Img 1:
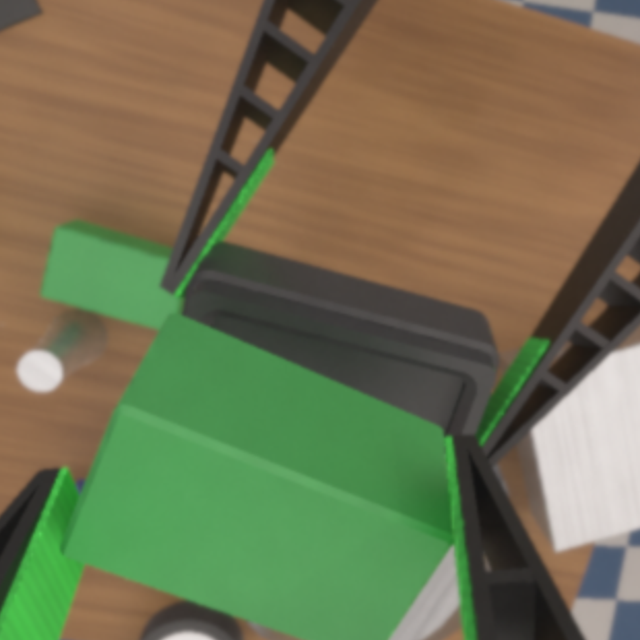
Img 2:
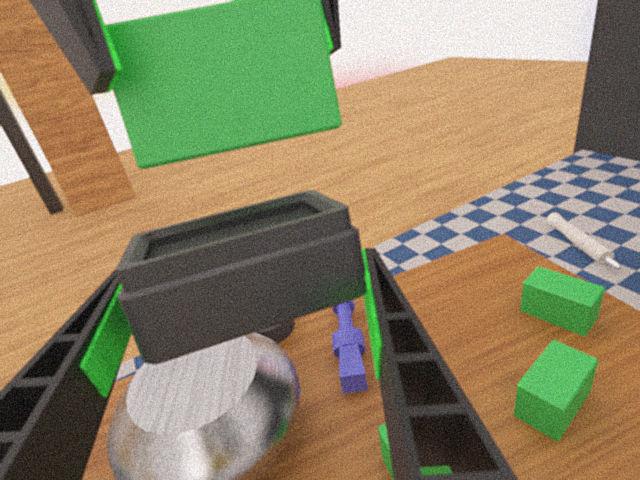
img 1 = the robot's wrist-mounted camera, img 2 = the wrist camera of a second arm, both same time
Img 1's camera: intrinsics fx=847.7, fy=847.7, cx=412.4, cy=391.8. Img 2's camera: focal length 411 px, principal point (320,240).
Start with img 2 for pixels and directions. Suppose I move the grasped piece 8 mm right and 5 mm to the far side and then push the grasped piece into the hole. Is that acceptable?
Not yet. That move goes the wrong way. Roll the grasped piece 10° counterclockwise, as seen from its back end. Move the grasped piece 8 mm left and 5 mm to the far side. Then guide it straight in.
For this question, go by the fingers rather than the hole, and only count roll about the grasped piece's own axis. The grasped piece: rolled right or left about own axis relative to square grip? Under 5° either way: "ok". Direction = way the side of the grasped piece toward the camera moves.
Left
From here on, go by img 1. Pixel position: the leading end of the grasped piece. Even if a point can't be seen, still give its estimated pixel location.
(281,433)
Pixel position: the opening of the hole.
(325,415)
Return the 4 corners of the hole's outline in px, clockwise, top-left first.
(212,318), (469,384), (425,500), (185,445)
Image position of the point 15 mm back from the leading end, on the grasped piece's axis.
(269,488)
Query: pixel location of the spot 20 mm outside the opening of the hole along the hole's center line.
(318,475)
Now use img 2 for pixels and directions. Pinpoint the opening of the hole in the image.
(232,221)
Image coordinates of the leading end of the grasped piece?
(245,146)
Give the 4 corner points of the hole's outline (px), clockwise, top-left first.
(147,233), (301,194), (328,208), (137,260)
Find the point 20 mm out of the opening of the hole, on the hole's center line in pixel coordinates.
(212,147)
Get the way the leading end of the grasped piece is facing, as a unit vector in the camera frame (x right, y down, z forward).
[0.19, 0.94, 0.28]
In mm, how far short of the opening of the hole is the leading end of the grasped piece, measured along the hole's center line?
19 mm
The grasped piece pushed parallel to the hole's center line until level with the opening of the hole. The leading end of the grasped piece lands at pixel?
(262,218)
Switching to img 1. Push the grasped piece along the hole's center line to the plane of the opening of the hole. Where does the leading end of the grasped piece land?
(292,380)
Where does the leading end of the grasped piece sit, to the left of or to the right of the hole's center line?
Left
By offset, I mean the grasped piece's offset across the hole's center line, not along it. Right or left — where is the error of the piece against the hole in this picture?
Left
